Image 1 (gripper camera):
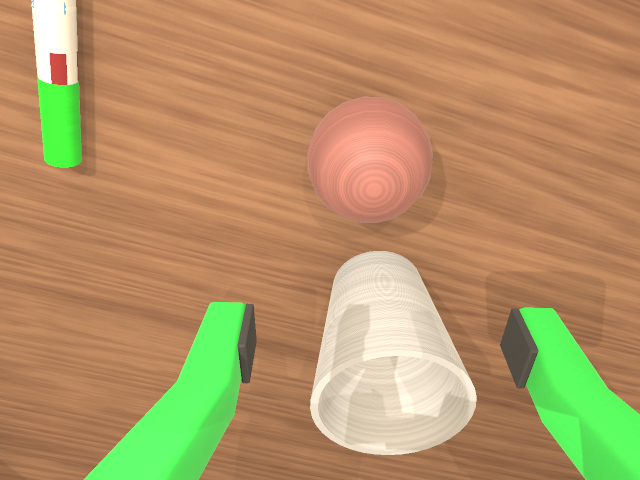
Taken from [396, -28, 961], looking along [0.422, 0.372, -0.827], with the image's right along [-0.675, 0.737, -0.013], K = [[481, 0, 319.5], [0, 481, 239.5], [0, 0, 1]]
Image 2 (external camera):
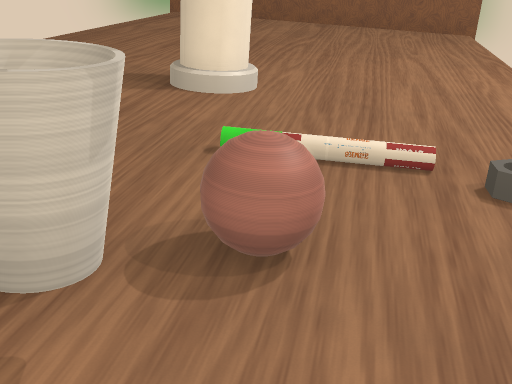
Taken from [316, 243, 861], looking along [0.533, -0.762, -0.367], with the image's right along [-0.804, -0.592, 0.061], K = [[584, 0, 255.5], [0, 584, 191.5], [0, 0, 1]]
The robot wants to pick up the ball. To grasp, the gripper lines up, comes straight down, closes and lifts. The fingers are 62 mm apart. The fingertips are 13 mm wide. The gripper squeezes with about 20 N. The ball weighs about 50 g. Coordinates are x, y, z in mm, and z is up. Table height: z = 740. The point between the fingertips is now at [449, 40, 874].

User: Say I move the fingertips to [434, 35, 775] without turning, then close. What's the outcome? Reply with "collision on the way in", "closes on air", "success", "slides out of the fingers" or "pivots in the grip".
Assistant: slides out of the fingers

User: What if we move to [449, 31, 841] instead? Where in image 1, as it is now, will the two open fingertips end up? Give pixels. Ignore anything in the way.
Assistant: [246, 229] and [453, 232]

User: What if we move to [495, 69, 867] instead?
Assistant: [241, 427] and [433, 431]
